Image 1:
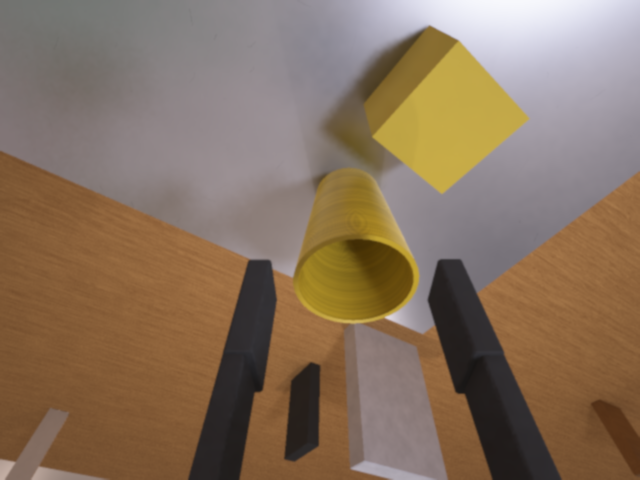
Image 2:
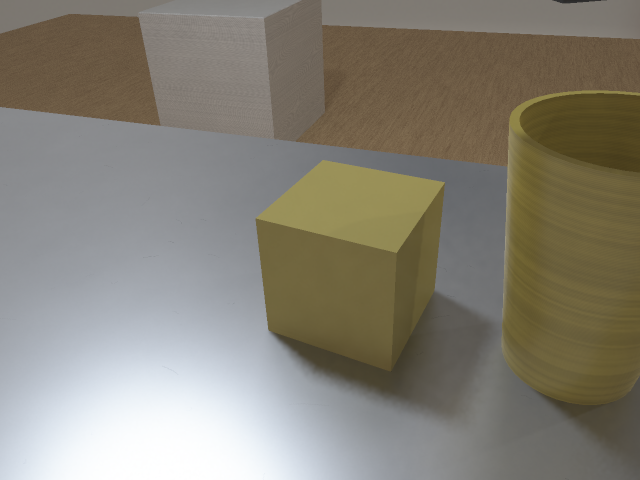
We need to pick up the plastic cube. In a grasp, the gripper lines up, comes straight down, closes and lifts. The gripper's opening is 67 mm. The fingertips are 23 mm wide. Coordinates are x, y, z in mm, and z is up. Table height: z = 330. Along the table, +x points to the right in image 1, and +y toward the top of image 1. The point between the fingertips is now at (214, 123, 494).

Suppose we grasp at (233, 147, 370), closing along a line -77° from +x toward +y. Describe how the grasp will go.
A finger hits the cup on the way in.
